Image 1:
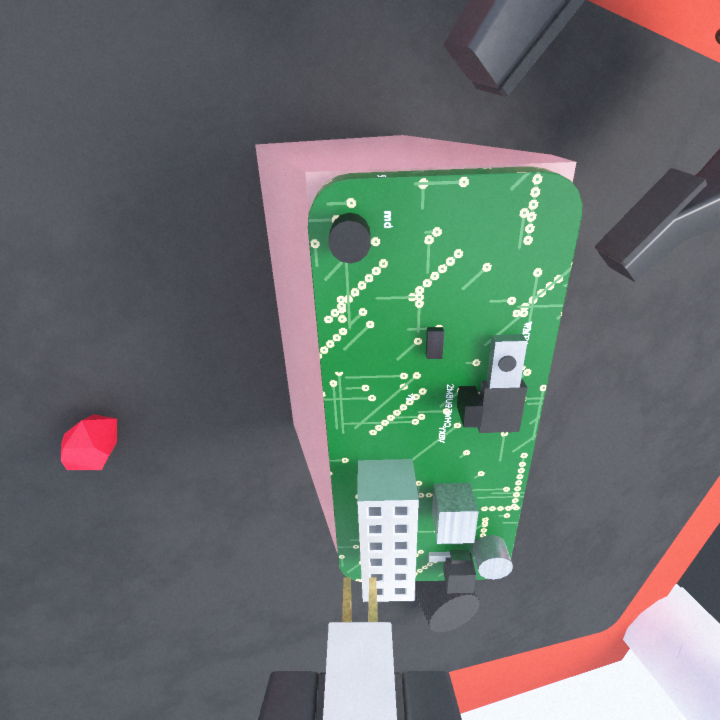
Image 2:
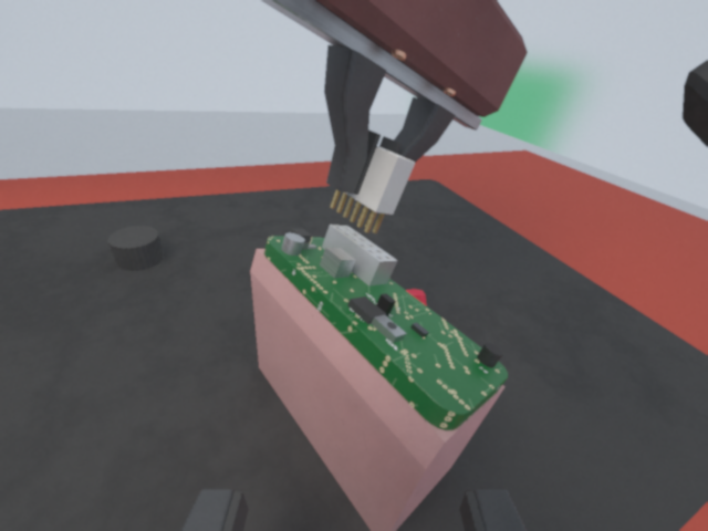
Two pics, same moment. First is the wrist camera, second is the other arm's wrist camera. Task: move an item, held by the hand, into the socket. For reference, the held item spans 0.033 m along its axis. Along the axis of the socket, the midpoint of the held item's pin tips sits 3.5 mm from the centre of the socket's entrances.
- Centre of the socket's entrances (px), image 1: [388, 555]
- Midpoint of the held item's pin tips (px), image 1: [360, 615]
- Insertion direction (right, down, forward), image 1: [0.00, -0.50, 0.87]
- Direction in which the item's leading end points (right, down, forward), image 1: [0.00, -0.50, 0.87]
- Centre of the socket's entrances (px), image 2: [362, 242]
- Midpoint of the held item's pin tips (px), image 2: [352, 219]
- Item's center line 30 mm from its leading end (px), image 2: [377, 155]
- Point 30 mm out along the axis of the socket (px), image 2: [390, 173]
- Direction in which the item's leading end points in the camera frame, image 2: [-0.35, 0.86, 0.37]
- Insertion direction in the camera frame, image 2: [-0.35, 0.86, 0.37]
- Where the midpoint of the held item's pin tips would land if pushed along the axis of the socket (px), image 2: [349, 226]
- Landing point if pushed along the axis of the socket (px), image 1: [360, 600]
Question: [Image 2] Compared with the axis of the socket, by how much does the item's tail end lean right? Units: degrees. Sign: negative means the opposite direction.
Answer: 0
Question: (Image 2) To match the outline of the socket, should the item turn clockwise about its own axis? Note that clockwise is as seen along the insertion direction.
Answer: No
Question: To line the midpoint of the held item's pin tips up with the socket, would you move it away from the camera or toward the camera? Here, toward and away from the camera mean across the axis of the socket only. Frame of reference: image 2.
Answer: Toward
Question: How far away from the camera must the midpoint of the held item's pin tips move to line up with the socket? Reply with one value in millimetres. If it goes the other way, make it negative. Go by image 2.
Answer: -14.7
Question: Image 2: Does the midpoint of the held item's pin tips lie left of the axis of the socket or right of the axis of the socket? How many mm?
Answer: Left, 7.6 mm
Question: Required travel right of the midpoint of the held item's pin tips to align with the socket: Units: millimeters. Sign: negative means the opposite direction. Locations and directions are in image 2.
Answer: +7.6
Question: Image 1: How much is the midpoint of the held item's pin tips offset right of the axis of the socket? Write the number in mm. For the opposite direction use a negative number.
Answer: -6.3
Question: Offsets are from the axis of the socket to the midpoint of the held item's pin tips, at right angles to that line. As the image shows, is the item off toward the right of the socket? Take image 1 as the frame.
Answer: No
